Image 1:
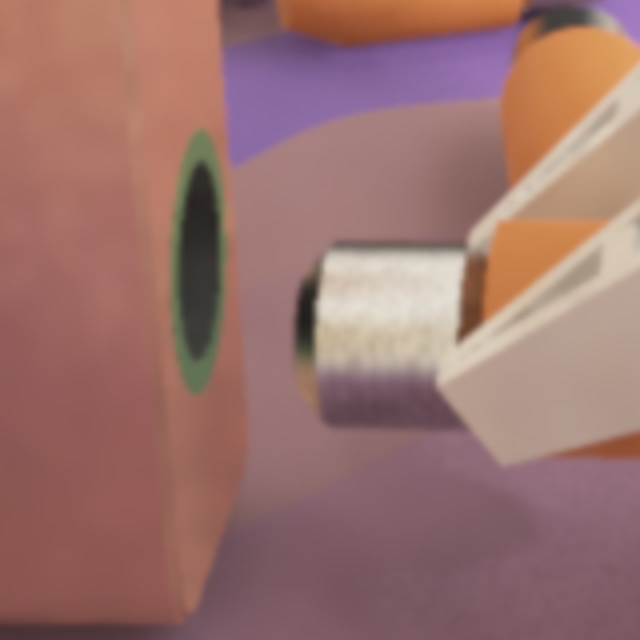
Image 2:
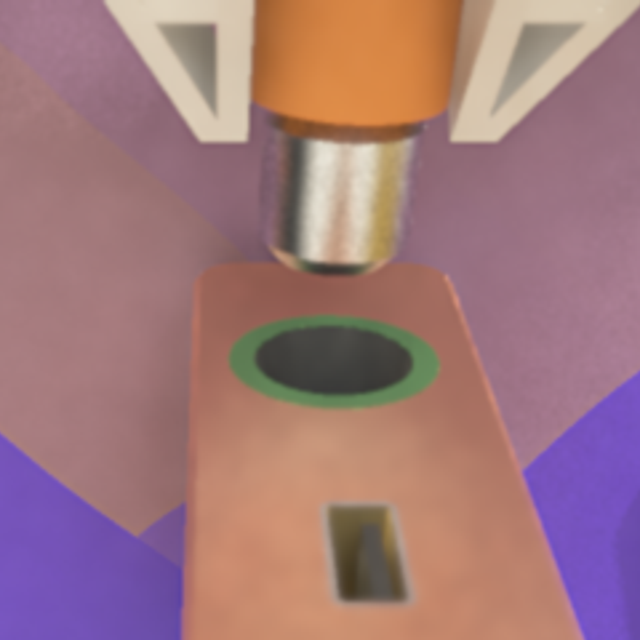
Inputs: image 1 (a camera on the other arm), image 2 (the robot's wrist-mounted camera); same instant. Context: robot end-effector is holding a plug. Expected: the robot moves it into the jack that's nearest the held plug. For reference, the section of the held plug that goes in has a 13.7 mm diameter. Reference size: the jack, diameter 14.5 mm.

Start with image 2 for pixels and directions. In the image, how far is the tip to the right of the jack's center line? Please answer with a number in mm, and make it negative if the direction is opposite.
-0.9

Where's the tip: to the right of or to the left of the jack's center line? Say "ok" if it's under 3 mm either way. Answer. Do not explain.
ok

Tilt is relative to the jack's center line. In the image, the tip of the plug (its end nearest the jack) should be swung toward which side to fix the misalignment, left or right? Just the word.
right

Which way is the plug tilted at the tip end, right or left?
Left

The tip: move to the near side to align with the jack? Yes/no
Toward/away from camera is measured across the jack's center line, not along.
yes

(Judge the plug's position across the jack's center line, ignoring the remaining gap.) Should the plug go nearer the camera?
Yes
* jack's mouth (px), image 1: [199, 261]
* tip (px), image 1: [307, 333]
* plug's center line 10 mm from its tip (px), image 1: [443, 335]
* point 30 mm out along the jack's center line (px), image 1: [615, 262]
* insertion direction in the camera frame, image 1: [-1.00, 0.00, 0.01]
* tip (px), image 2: [330, 255]
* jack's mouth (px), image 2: [333, 359]
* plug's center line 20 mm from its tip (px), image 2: [354, 16]
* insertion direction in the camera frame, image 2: [0.00, 0.79, 0.62]
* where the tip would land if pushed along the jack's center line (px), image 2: [325, 331]
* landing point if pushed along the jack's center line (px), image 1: [206, 332]
